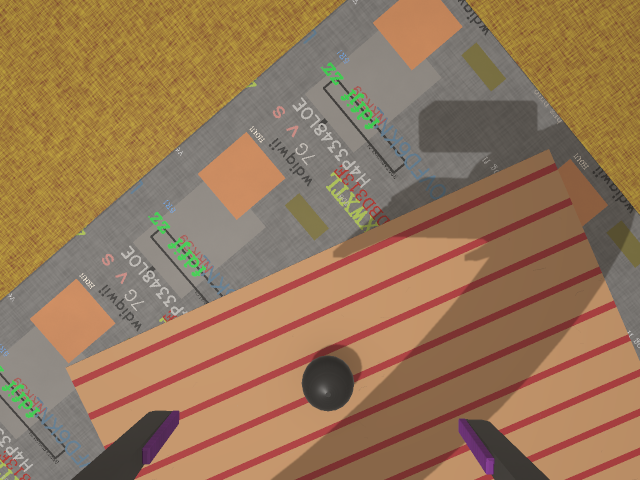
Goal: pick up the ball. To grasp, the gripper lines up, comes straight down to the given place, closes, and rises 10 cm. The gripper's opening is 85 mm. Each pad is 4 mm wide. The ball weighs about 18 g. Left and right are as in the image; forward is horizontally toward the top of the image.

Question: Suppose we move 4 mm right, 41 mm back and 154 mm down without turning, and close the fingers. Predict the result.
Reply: It slips out as the fingers close.

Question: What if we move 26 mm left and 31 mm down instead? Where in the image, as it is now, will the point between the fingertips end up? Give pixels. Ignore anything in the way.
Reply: (252, 377)

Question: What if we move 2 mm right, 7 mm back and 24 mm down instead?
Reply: (324, 405)

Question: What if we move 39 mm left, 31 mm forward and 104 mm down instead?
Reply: (253, 274)

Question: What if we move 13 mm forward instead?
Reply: (318, 377)
